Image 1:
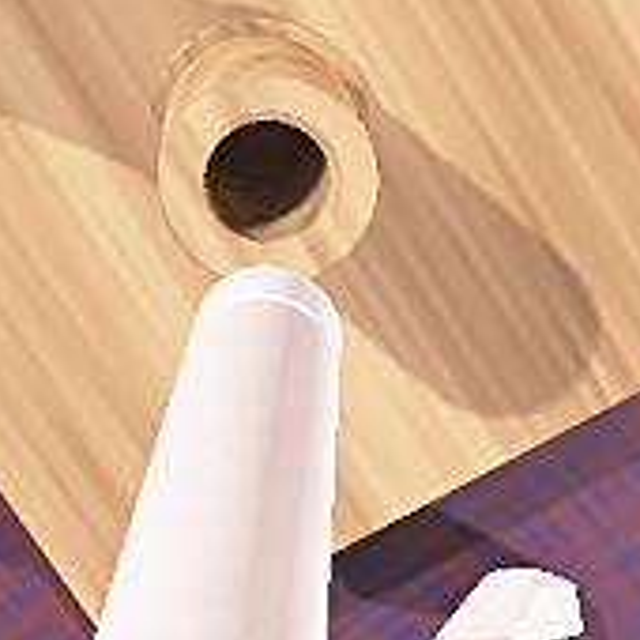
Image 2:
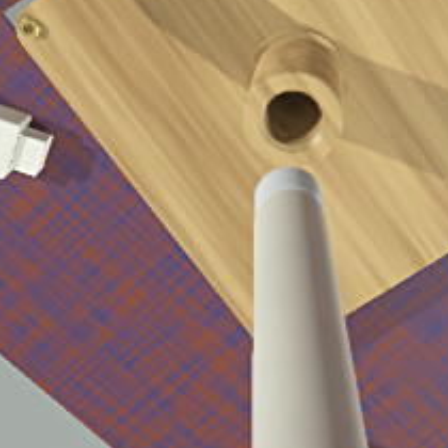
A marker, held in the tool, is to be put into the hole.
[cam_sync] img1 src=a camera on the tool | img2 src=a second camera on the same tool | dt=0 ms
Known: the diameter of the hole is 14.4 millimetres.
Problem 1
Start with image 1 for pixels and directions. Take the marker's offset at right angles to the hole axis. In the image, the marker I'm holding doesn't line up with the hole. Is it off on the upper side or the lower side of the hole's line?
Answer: lower
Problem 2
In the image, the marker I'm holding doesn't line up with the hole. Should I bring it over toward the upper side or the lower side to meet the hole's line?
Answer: upper
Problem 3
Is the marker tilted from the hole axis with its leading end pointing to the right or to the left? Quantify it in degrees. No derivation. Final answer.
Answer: right, 6 degrees
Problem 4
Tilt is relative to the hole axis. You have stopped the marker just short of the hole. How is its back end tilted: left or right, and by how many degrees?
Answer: Left, 6°
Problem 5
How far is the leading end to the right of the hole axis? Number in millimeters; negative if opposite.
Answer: -2
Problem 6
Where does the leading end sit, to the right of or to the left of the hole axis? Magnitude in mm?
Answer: left, 2 mm
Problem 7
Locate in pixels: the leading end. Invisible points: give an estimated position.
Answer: (268, 330)
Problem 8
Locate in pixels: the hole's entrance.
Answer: (267, 184)
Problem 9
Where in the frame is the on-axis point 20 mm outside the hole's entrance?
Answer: (275, 234)
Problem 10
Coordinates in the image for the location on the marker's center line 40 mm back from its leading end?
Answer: (229, 545)
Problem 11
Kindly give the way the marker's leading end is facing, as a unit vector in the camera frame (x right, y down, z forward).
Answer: [0.19, -0.27, 0.94]
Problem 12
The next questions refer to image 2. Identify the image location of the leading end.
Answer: (288, 195)
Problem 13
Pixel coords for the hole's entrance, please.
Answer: (292, 120)
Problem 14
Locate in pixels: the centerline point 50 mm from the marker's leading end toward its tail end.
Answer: (305, 392)
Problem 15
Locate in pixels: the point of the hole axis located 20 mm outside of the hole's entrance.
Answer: (287, 155)
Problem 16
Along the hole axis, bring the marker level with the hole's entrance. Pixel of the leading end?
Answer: (298, 111)
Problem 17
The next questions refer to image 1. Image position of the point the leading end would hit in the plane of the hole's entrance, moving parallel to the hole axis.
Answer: (253, 202)
